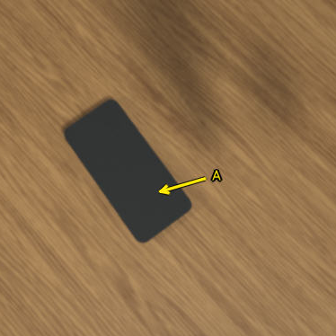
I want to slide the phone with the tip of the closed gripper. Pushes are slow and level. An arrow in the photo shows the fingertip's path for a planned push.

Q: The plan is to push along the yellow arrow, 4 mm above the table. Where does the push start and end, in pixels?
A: From (204, 178) to (160, 191)

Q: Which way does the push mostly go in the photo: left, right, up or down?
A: left

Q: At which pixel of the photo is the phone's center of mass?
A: (126, 168)

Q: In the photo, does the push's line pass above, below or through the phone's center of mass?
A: Below it

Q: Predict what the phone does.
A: It slides, and turns clockwise by about 20° (seen from above).
